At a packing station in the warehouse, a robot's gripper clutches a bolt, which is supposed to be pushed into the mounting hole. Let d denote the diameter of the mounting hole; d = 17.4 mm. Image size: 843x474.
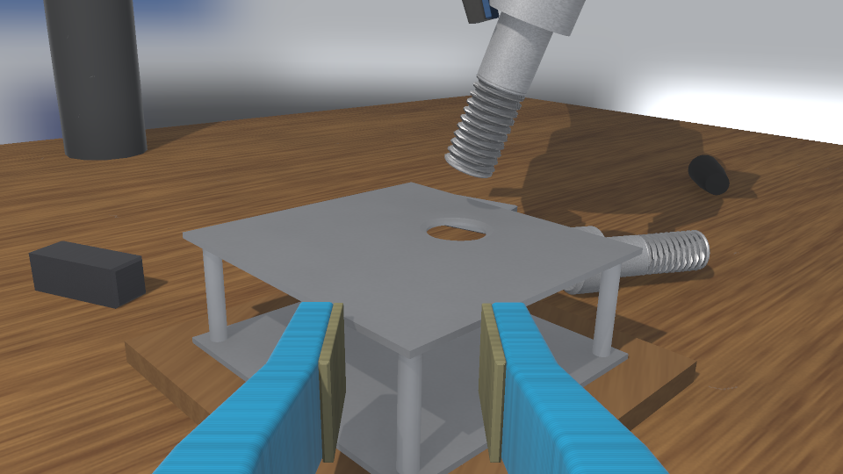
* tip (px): [467, 167]
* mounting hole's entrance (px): [456, 228]
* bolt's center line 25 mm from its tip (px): [499, 89]
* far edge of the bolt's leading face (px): [468, 160]
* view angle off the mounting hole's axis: 72 degrees
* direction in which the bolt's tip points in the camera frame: [-0.34, 0.85, 0.40]
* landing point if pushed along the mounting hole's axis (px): [465, 211]
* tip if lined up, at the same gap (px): [458, 180]

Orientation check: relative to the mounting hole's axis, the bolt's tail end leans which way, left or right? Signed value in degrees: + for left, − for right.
-19

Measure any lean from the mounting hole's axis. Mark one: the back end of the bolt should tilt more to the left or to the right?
left

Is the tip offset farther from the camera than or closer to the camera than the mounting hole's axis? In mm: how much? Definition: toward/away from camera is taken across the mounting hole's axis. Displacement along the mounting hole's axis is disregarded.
16.9 mm farther

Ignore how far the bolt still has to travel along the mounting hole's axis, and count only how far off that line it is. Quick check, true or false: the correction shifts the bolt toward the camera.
True

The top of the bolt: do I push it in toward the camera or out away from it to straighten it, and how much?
Out away from the camera, 5 degrees

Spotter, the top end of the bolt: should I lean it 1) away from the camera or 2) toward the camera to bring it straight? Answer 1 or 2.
1
